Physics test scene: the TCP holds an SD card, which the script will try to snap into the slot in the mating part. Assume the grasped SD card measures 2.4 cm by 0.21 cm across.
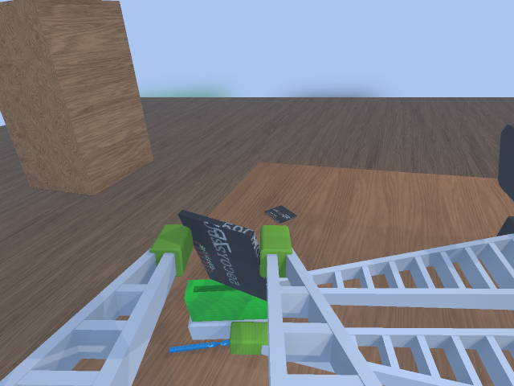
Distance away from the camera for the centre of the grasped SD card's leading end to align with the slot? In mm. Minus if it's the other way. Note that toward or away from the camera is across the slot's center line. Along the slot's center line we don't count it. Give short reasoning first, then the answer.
Leading end at [241, 288], slot at [228, 287]
Gap along the axis ≈ 4.2 mm
Pushed straight in, it lands at [242, 296]
Its miss has a component of 12.0 px nearer to the camera
Scale that way ≈ 2.41 px/mm
Offset = 12.0 / 2.41 = 5.0 mm
Answer: 5.0

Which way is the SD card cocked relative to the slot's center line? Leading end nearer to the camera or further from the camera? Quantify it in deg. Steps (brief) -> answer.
Leading end at [241, 288]
30 mm back along its center line: [215, 226]
If it were straight, that would be at [228, 219]
The difference has a component of 3.8 px nearer to the camera
At about 2.41 px/mm, that's 3.8 / 2.41 = 1.6 mm
Its tail end leans asin(1.6 / 30) = 3° that way, so its leading end points further from the camera
Answer: further, 3°

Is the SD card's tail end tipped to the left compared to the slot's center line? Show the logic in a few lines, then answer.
Leading end at [241, 288]
30 mm back along its center line: [215, 226]
If it were straight, that would be at [228, 219]
The difference has a component of 14.2 px to the left
At about 3.7 px/mm, that's 14.2 / 3.7 = 3.8 mm
Its tail end leans asin(3.8 / 30) = 7° that way, so its leading end points to the right
Answer: yes

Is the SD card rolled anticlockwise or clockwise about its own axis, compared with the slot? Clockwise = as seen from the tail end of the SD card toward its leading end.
clockwise

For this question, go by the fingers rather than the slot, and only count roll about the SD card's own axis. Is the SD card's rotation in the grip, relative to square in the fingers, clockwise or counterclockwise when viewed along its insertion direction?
Clockwise

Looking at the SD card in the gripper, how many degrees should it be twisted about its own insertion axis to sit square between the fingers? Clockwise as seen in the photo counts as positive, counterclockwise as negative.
-28°
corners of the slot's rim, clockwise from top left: [193, 285], [263, 282], [263, 288], [192, 291]
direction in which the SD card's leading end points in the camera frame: [0.20, 0.73, 0.65]
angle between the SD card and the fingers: 69°
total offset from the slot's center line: 6.4 mm
